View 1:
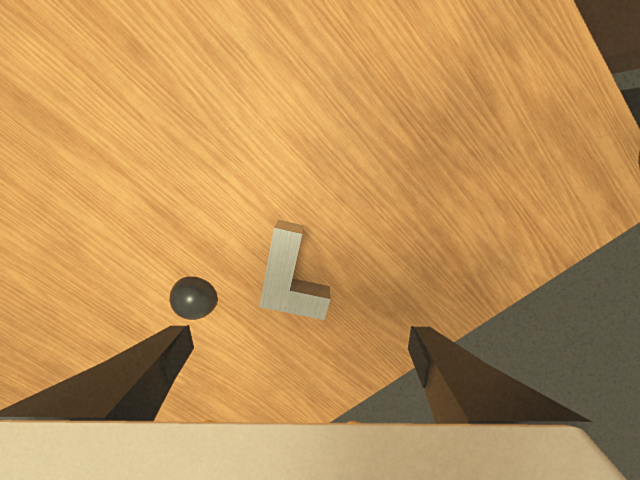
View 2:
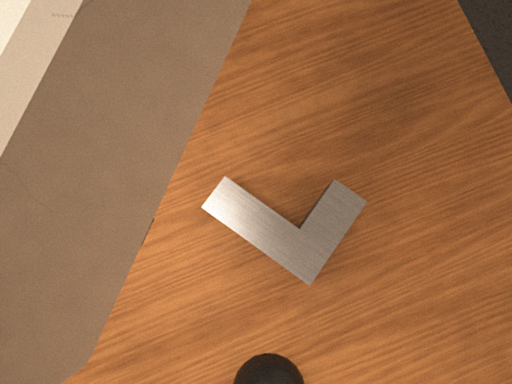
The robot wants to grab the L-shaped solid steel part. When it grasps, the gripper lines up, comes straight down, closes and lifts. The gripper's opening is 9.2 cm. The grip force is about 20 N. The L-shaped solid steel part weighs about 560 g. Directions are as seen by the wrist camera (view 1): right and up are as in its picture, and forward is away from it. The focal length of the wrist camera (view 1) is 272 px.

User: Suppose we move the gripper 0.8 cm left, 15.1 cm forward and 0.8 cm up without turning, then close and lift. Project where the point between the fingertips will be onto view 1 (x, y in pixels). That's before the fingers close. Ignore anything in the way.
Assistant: (302, 273)

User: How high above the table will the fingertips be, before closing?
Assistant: 0.7 cm

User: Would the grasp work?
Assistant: Yes

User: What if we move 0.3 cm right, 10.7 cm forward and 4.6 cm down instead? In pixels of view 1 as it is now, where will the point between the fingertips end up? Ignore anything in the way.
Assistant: (312, 346)

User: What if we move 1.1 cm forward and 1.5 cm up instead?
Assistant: (301, 295)

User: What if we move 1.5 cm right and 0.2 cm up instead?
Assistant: (335, 332)

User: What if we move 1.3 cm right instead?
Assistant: (330, 336)

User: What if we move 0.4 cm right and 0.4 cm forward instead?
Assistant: (309, 333)

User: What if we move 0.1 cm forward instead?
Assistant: (300, 335)

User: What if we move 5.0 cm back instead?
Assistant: (284, 410)

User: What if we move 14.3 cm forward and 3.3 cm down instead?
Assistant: (311, 318)
